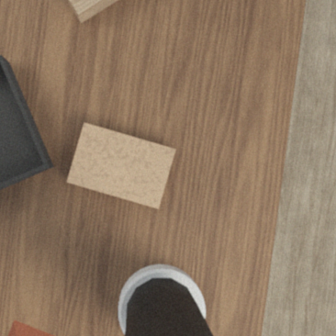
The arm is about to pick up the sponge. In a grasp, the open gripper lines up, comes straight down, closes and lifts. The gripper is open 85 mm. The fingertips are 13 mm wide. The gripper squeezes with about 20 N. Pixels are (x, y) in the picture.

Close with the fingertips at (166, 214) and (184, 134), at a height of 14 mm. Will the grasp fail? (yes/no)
yes
